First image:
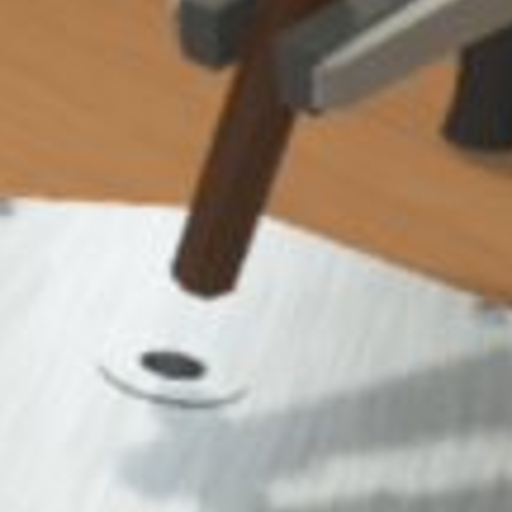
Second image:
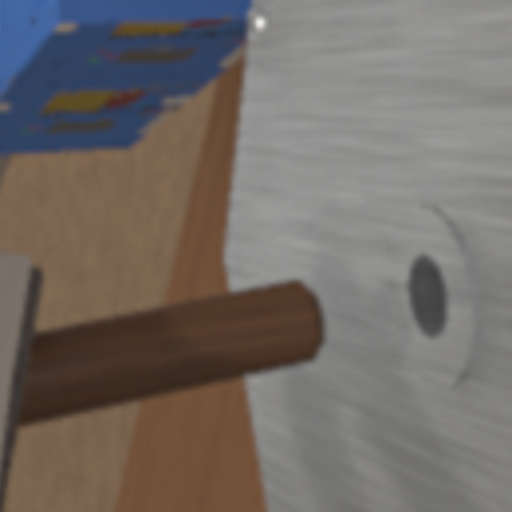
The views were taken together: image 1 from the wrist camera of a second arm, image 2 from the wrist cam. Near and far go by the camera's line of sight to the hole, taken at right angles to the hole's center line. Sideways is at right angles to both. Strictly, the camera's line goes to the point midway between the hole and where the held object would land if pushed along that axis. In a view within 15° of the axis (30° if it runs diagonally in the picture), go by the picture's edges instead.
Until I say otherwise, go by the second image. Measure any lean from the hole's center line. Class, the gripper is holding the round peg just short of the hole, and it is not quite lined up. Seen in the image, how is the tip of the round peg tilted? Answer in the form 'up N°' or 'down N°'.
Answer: up 5°
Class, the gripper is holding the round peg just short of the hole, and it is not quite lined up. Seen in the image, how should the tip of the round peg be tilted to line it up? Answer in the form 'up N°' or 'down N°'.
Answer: down 5°
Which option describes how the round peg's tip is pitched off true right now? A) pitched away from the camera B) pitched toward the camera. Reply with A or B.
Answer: B
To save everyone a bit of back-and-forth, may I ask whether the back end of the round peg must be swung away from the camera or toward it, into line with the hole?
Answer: Toward
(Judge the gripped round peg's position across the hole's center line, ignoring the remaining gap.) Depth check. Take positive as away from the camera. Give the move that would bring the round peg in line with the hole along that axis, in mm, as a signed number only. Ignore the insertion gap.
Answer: -2.5
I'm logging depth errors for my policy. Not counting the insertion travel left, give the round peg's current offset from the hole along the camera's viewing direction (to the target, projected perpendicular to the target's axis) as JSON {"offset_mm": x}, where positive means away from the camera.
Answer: {"offset_mm": 2.5}
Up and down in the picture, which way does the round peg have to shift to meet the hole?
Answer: Up
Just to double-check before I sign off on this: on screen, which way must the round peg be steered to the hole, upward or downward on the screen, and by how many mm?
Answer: Upward, 1.0 mm
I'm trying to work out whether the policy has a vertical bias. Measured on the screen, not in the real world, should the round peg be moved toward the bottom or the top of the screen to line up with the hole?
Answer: Top
